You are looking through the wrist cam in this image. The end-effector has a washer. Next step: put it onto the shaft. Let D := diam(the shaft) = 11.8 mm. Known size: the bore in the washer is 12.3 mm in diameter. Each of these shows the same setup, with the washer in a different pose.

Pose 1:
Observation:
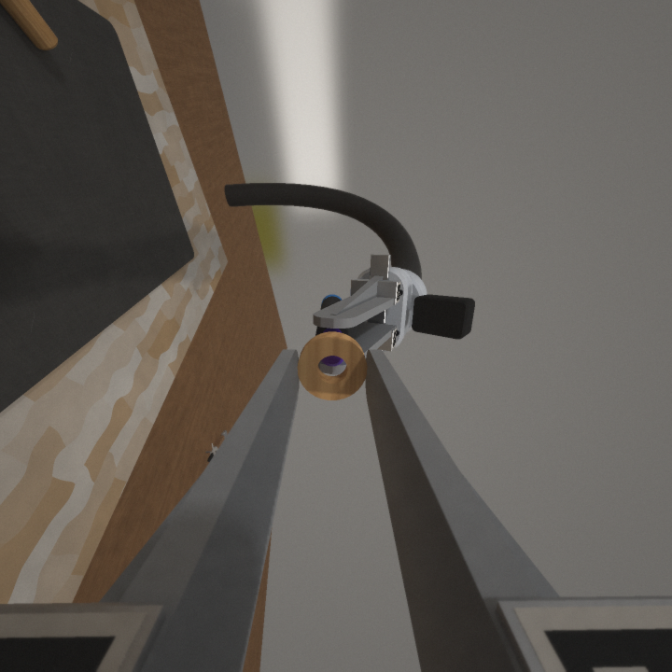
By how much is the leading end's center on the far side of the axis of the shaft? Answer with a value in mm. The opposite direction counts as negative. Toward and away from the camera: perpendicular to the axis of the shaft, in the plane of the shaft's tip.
0.0
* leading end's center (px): (332, 363)

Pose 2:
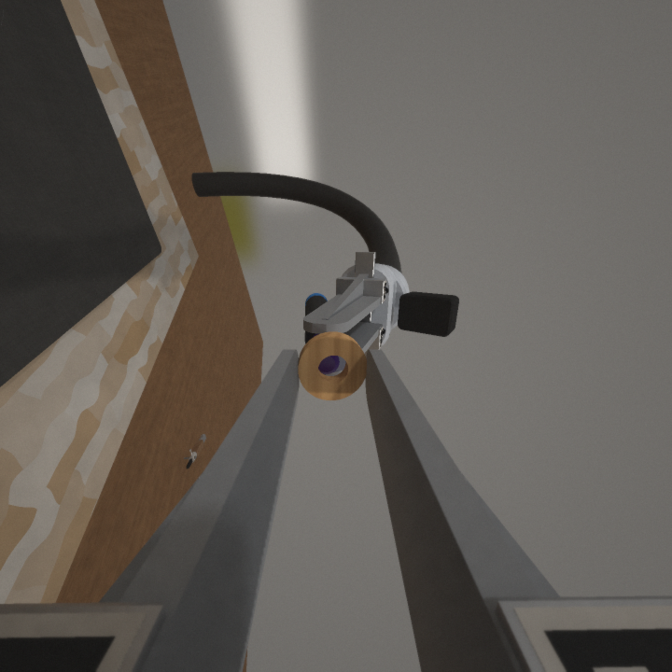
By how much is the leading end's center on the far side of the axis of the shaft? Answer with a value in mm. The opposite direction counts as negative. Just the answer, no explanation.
-0.6
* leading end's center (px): (331, 363)

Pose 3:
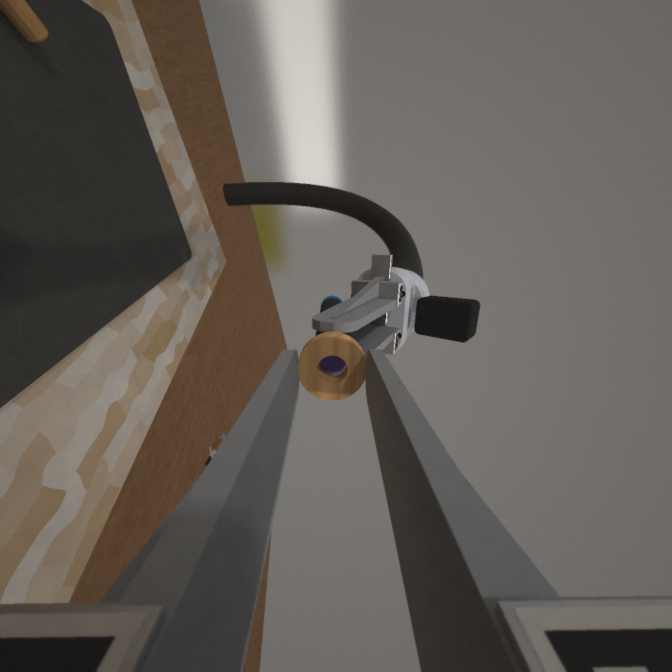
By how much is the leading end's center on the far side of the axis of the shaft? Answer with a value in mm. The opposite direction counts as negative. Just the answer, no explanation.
0.1
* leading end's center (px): (332, 363)

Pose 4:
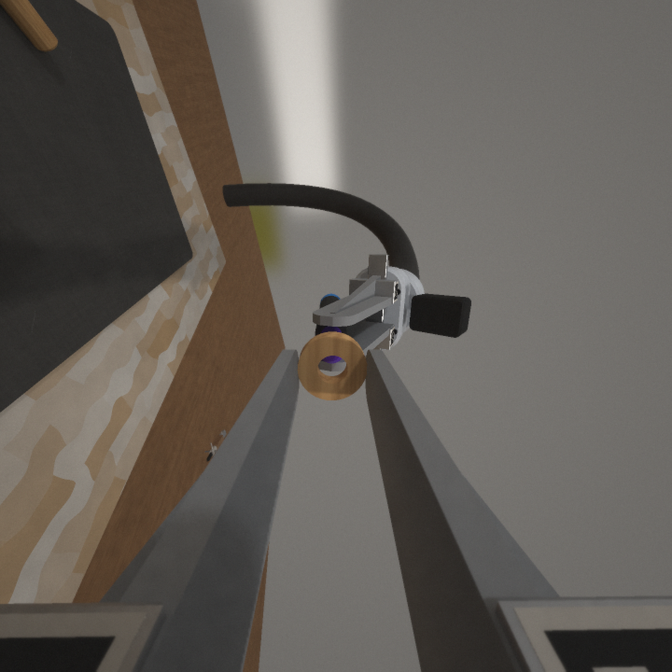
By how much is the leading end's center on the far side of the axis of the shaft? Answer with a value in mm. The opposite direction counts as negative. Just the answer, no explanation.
0.2
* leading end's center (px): (332, 363)
